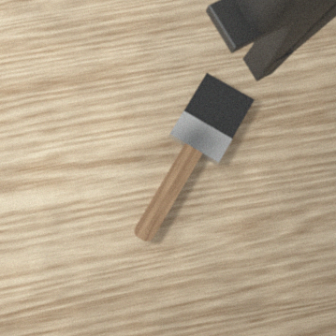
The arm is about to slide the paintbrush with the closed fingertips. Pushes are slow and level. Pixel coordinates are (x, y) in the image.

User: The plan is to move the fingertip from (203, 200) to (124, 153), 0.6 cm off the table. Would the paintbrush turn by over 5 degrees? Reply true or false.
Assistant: true
